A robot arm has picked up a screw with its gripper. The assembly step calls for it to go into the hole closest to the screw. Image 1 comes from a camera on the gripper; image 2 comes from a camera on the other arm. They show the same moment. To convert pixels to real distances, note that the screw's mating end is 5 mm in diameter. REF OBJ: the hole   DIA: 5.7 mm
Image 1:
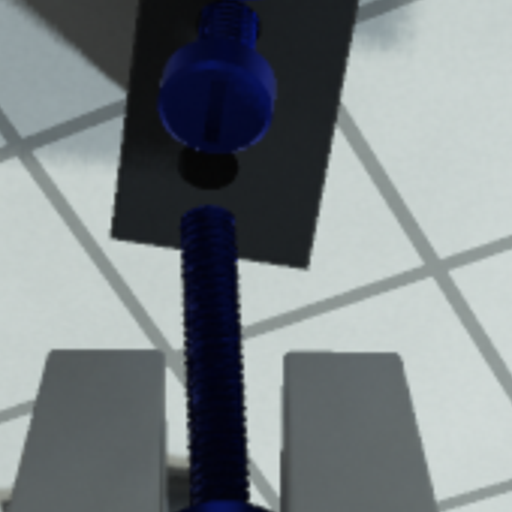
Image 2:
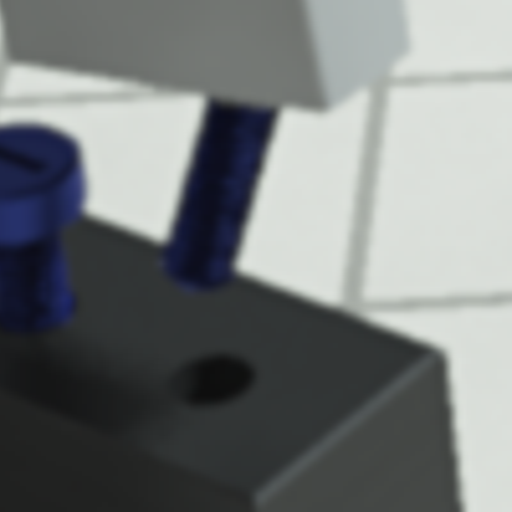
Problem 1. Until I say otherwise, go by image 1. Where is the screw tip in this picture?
(207, 219)
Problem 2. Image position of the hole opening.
(207, 165)
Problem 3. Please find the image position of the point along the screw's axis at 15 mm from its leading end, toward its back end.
(214, 374)
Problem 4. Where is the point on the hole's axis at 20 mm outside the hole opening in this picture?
(183, 317)
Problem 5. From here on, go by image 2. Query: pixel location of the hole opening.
(211, 380)
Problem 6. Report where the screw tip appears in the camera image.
(197, 269)
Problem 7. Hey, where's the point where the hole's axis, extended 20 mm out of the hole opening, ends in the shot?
(174, 121)
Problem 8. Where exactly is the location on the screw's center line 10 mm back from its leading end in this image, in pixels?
(232, 145)
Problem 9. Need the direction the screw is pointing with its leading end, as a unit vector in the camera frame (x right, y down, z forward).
[-0.33, 0.83, 0.45]
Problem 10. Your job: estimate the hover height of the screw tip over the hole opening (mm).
8.1 mm
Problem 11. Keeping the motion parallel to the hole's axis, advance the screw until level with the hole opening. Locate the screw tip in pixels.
(211, 371)
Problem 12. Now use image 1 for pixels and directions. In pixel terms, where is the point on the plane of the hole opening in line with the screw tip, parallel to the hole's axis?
(216, 161)
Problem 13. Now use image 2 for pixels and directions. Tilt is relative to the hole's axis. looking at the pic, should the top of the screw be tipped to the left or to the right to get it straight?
left
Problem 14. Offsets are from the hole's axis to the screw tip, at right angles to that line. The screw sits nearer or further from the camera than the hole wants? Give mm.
Further, 1.0 mm.
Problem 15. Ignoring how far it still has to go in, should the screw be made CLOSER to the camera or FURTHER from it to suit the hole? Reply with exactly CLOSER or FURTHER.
CLOSER
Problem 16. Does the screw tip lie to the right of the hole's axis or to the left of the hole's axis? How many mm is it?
right, 0.1 mm
